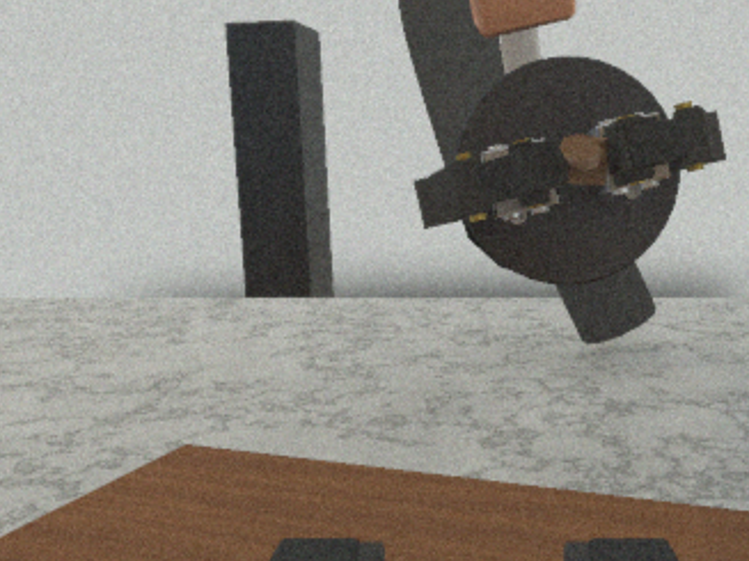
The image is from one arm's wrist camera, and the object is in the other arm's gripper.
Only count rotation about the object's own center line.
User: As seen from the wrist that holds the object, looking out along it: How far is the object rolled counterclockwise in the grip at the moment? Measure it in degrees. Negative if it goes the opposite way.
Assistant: 16
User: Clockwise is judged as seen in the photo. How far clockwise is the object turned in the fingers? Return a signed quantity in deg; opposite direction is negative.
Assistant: 16
